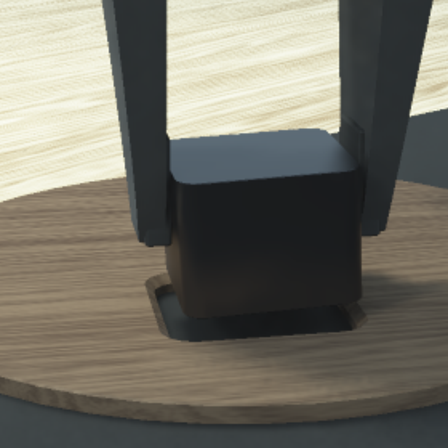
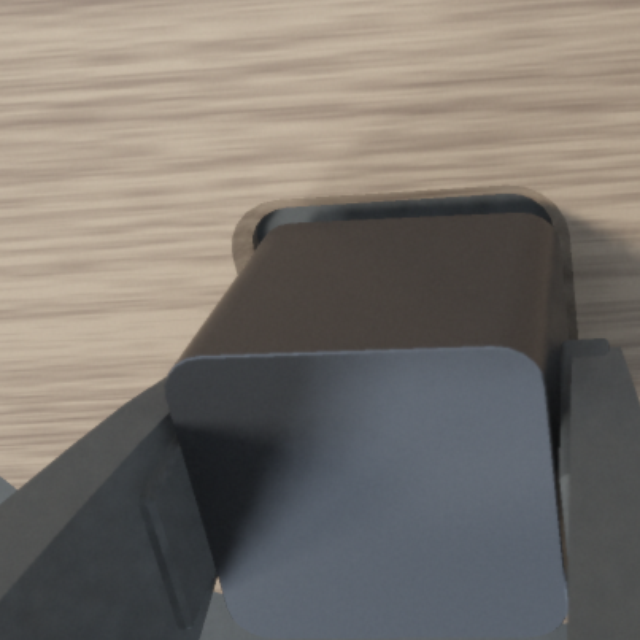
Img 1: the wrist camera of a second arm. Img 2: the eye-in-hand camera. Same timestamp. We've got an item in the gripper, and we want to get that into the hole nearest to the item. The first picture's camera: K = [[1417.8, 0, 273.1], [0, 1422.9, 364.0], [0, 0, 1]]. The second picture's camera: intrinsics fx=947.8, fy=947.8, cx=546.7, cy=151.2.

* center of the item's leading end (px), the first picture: (260, 281)
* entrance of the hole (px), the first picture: (252, 300)
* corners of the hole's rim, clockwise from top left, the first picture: (151, 276), (321, 265), (363, 326), (173, 339)
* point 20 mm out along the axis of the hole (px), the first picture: (252, 207)
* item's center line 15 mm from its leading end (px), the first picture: (257, 212)
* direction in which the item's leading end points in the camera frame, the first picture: [0.04, 0.92, 0.39]
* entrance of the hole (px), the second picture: (414, 339)
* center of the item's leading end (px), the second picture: (424, 347)
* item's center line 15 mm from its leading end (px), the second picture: (399, 425)
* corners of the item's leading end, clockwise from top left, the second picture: (254, 224), (557, 210), (579, 459), (309, 465)
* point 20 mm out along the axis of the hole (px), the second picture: (386, 444)
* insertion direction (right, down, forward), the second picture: [0.03, -0.39, 0.92]
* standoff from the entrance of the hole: 4 mm
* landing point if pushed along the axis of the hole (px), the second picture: (428, 331)
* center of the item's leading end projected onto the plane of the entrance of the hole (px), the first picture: (260, 297)

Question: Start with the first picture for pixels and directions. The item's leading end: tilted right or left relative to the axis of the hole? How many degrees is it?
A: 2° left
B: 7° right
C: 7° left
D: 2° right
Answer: D

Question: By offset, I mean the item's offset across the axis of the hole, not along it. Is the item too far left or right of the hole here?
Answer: right

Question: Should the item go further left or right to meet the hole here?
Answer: left

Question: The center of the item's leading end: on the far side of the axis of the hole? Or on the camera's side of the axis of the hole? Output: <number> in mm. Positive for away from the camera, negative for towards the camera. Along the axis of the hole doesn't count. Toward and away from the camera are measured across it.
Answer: 2

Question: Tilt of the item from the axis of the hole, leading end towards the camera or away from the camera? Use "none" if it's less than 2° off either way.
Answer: none

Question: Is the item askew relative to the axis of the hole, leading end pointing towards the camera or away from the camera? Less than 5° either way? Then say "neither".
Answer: neither

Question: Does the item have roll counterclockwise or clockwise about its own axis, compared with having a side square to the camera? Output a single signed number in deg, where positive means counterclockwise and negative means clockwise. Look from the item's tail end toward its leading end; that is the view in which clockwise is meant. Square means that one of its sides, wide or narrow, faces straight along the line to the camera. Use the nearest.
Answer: 10
